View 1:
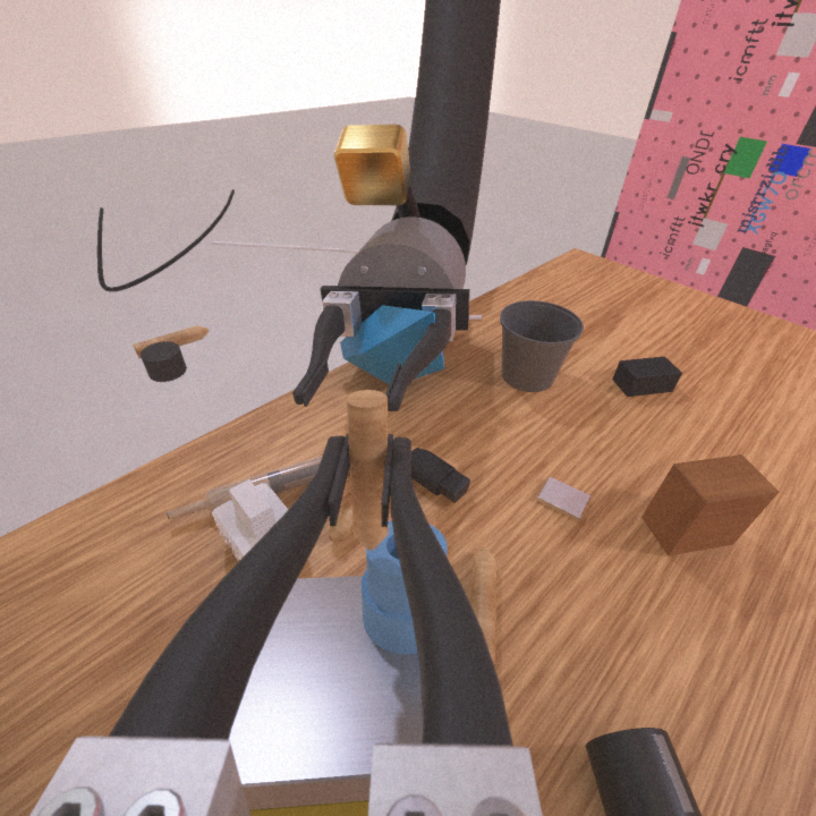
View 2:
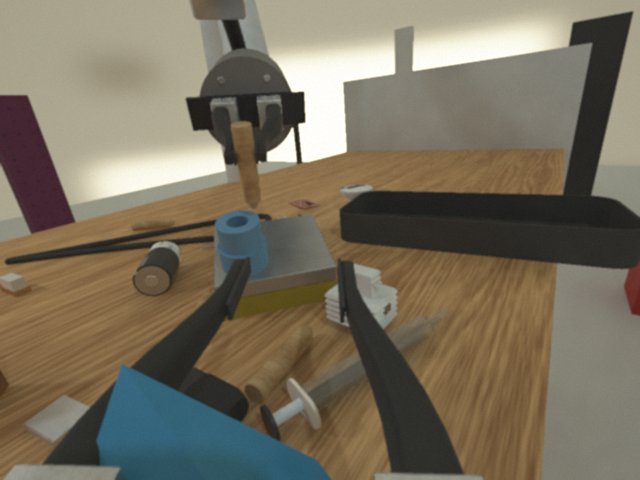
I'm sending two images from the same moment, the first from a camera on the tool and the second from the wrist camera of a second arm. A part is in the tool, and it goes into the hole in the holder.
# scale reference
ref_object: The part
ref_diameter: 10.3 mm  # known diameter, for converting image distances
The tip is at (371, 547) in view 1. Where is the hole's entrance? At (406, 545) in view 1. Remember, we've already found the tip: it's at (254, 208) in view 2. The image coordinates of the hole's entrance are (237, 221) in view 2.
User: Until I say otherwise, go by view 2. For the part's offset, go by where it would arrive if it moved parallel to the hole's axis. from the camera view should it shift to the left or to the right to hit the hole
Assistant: to the left
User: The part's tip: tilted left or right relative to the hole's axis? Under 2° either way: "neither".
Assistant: neither
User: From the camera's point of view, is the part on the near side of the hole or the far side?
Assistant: The far side.
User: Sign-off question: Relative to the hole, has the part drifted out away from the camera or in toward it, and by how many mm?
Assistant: Out away from the camera, 4.7 mm
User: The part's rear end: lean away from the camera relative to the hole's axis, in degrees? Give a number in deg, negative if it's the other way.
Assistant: 0
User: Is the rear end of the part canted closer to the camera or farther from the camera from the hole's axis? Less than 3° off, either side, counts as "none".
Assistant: none
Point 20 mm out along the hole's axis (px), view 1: (407, 493)
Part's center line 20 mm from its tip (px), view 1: (369, 492)
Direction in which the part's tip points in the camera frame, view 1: [-0.01, 0.90, 0.44]
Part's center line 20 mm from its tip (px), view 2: (249, 177)
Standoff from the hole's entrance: 4.6 mm
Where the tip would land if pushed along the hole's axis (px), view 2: (255, 214)
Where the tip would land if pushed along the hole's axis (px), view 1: (371, 558)
